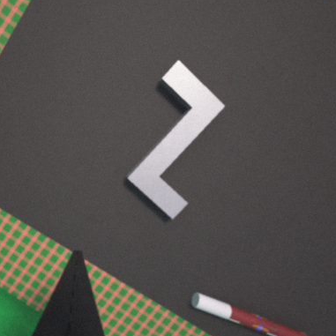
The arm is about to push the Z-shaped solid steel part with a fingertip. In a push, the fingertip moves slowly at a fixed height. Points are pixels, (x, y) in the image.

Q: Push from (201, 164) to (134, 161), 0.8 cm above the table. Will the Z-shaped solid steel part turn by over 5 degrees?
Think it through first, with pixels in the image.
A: In the image, it goes mostly left.
The center of mass is at (173, 142).
The push's line passes below the center of mass.
Pushing left, below the center of mass, turns it clockwise.
Answer: Yes
